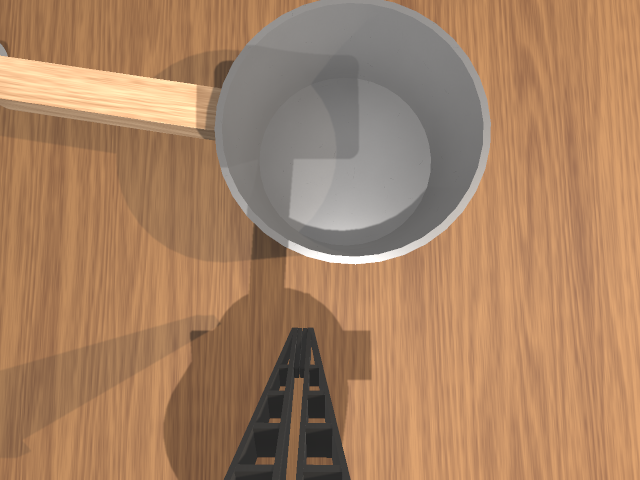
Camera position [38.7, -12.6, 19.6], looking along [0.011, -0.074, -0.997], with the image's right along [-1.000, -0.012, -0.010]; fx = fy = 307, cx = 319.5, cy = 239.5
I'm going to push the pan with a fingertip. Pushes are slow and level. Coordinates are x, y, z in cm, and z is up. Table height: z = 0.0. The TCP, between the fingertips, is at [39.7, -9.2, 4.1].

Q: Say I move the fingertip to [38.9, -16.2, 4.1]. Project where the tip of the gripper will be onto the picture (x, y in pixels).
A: [319, 192]

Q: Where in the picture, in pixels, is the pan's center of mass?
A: [330, 148]

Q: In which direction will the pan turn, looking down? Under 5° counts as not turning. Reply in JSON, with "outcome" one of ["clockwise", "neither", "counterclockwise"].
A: {"outcome": "neither"}

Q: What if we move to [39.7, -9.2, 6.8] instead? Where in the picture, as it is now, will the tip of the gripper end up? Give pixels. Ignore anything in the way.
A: [298, 347]

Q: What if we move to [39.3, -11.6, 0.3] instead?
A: [313, 278]

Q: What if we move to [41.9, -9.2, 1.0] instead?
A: [269, 320]

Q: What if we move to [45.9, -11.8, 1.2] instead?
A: [201, 274]

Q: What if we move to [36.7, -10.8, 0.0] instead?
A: [354, 291]
